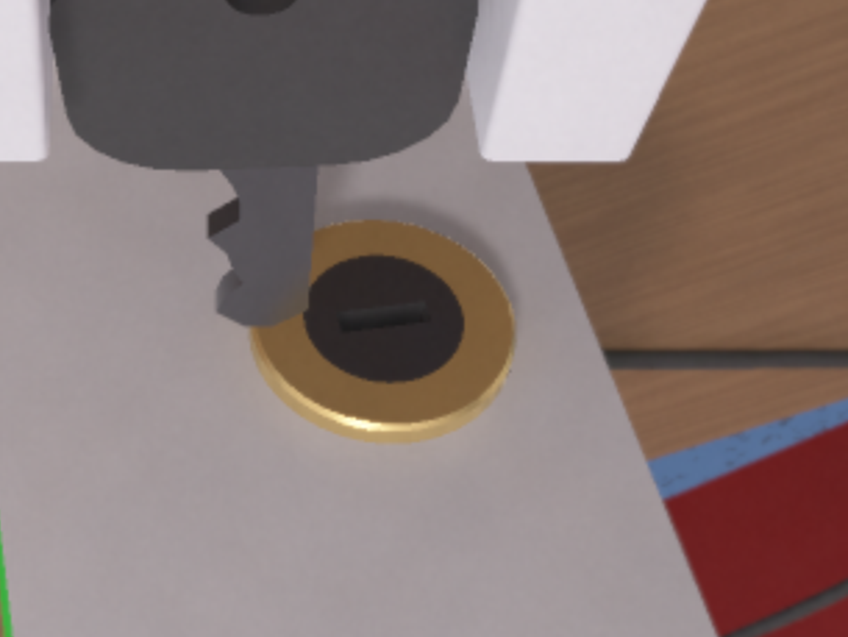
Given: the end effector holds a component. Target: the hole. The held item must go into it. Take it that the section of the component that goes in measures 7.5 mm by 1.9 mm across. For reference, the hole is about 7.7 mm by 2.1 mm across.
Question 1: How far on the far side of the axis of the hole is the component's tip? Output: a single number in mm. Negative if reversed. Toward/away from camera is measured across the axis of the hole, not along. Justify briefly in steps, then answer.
Tip at [259, 315], hole at [383, 317]
Gap along the axis ≈ 4.9 mm
Pushed straight in, it lands at [255, 351]
Its miss has a component of 53.2 px nearer to the camera
Scale that way ≈ 9.63 px/mm
Offset = 53.2 / 9.63 = 5.5 mm
So: -5.5

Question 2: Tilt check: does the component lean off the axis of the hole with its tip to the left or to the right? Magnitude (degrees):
right, 1°

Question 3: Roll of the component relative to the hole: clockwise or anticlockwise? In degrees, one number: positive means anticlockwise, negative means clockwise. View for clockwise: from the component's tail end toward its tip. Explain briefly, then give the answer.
Across its tip, its midline runs from [245, 316] to [273, 315]
Matched to the hole, that would run from [245, 318] to [273, 313]
So it's rolled about 9° clockwise
So: -9

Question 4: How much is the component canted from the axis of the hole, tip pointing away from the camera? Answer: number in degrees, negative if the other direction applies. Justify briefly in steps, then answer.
Tip at [259, 315]
30 mm back along its center line: [260, 118]
If it were straight, that would be at [287, 35]
The difference has a component of 77.3 px nearer to the camera
At about 11.12 px/mm, that's 77.3 / 11.12 = 7.0 mm
Its tail end leans asin(7.0 / 30) = 13° that way, so its tip points further from the camera
So: 13

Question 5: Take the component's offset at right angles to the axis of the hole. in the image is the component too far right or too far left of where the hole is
too far left

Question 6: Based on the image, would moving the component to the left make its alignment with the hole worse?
Yes
